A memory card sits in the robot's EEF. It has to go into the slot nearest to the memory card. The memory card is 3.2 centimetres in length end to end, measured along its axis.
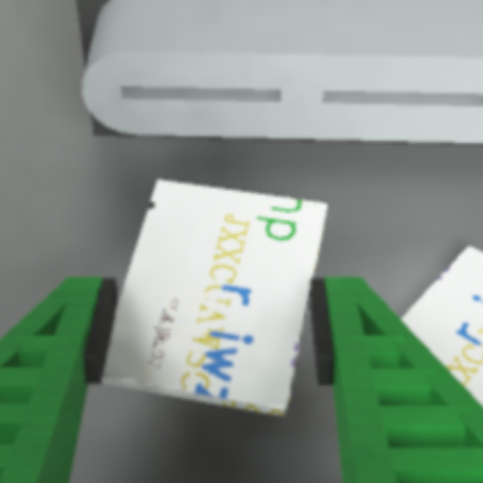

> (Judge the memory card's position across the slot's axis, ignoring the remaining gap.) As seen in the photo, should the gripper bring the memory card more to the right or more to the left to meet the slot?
It should bring it more to the left.
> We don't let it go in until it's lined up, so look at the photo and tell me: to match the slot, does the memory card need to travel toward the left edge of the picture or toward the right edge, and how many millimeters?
Toward the left edge, 7 mm
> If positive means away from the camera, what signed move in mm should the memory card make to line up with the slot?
-2 mm
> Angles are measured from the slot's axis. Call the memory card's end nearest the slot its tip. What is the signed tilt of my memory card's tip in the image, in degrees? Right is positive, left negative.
8°
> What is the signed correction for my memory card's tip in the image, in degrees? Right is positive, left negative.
-8°
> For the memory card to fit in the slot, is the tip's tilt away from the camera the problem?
No
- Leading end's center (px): (241, 195)
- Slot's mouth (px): (200, 94)
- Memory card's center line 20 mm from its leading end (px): (210, 314)
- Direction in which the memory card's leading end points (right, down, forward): [0.23, -0.76, 0.61]
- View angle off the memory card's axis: 53 deg
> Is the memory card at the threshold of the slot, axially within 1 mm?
No
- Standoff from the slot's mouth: 0.019 m
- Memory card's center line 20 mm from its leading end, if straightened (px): (233, 304)
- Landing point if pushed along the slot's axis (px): (247, 109)
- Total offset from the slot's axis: 0.008 m
